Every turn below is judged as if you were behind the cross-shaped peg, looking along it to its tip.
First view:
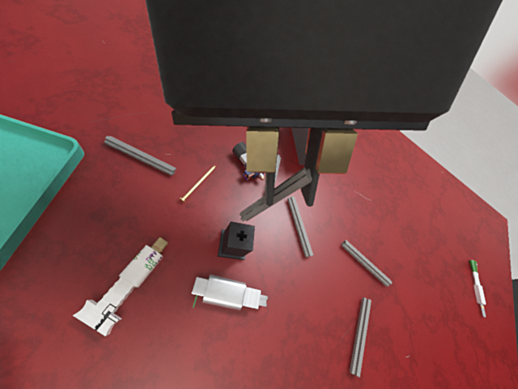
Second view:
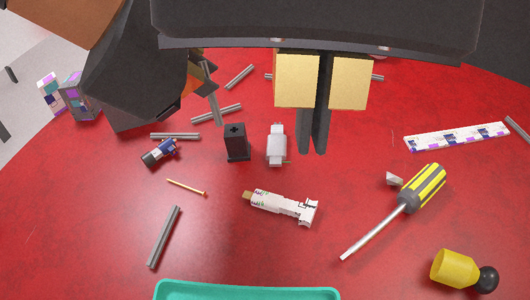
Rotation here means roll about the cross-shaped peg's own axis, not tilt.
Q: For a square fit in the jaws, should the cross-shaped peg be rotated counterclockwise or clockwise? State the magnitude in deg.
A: counterclockwise, 25.6°
